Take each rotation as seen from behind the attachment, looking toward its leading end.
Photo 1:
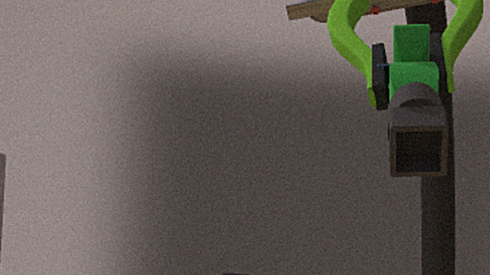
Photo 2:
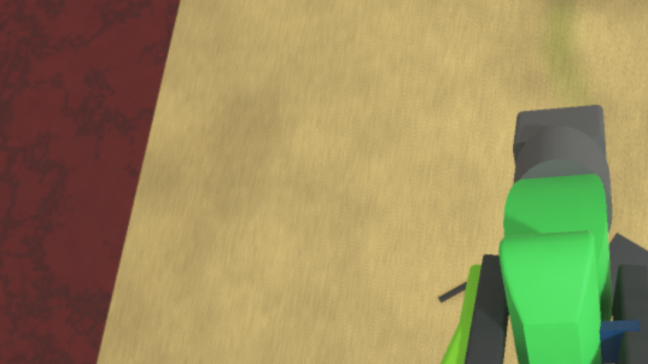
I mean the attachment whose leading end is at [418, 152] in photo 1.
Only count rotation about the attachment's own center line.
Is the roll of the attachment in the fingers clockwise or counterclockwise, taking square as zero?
counterclockwise
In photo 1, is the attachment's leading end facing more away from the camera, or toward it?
toward
